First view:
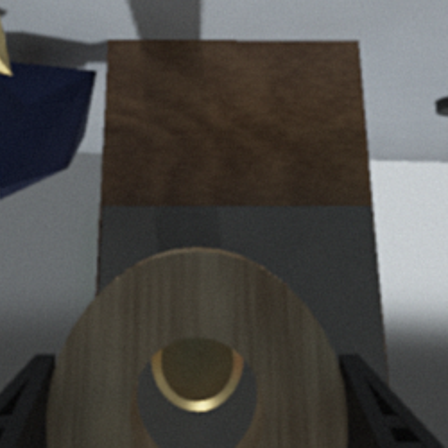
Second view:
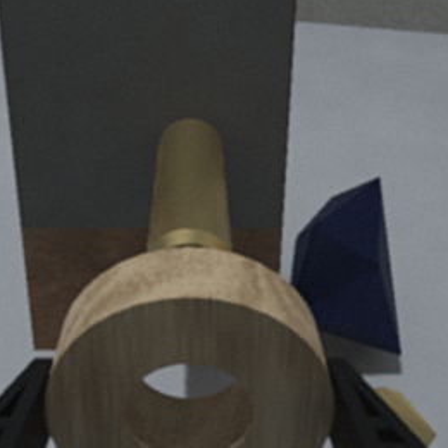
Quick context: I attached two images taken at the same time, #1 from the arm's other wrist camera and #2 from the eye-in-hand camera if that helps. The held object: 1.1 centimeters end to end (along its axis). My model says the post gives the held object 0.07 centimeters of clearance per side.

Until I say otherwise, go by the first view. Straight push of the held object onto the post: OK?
Yes. It's lined up and straight, so slide it straight on.
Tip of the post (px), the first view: [197, 360]
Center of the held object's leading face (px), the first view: [197, 391]
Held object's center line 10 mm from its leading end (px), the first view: [197, 410]
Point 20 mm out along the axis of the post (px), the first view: [198, 388]
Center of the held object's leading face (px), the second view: [189, 354]
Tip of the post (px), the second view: [189, 272]
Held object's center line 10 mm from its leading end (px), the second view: [189, 408]
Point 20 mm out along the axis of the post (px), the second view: [188, 353]
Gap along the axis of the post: 2.0 cm
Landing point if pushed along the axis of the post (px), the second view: [190, 271]
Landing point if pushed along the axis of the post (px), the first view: [196, 361]
